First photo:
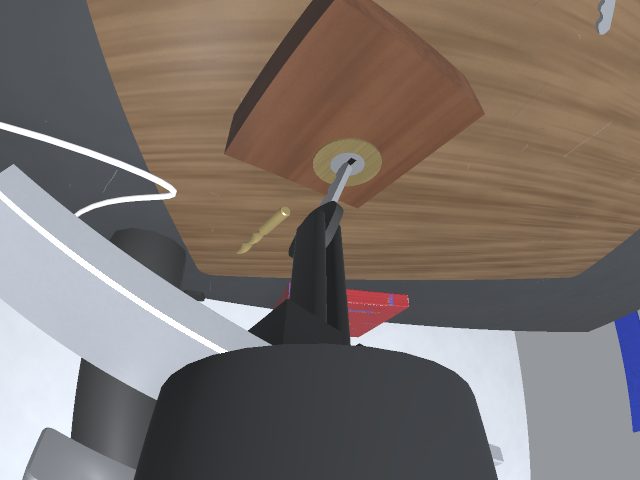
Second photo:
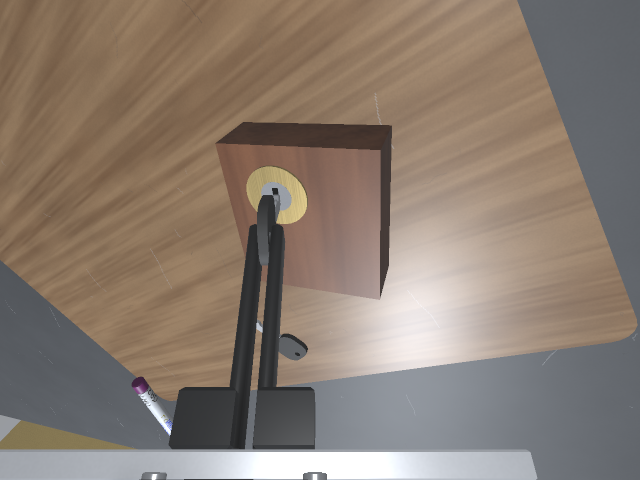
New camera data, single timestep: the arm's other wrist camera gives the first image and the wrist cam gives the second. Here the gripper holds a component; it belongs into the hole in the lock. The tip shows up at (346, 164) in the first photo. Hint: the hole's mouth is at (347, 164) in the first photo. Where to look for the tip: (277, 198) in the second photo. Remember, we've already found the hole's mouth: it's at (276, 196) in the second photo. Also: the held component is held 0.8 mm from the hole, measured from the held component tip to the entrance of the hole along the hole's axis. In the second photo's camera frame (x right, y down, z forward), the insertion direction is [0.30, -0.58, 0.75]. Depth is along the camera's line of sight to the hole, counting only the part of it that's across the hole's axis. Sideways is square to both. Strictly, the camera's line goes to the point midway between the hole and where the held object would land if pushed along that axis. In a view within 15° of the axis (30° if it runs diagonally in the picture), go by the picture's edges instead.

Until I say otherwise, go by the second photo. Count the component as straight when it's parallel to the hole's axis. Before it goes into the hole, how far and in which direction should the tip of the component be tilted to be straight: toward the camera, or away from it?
21° toward the camera

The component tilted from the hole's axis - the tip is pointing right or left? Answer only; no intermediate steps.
Left

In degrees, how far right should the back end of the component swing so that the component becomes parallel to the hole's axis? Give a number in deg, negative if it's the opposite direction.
-6

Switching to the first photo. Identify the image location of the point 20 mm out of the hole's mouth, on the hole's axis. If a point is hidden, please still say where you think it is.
(350, 204)

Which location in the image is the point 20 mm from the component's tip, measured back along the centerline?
(329, 201)

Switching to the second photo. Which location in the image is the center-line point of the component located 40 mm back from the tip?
(265, 237)

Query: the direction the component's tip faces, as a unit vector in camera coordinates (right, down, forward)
[0.00, -0.42, 0.91]

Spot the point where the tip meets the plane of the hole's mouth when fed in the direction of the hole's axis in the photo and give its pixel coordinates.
(278, 197)

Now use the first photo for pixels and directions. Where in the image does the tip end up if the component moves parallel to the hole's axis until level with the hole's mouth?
(346, 163)

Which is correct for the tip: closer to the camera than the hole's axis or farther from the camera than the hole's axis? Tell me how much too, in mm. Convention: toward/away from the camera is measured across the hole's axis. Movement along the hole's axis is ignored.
Closer, 1 mm
